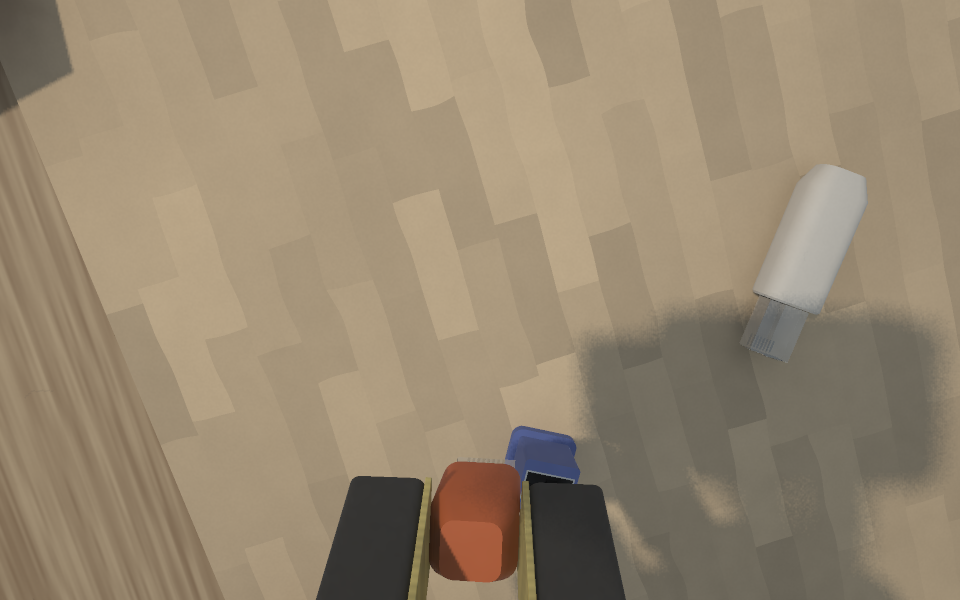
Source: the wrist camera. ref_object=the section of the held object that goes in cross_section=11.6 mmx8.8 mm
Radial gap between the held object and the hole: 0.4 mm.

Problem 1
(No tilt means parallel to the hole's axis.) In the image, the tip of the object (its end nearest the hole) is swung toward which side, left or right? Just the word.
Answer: right
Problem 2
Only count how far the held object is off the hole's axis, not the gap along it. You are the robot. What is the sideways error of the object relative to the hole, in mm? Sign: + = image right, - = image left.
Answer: -12.9 mm
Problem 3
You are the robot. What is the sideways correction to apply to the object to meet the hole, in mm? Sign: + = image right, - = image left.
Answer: +12.9 mm
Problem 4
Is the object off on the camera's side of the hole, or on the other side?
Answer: the camera's side
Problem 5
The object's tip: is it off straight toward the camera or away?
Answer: Away, by 9°.
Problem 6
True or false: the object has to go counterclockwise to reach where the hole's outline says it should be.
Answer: False.
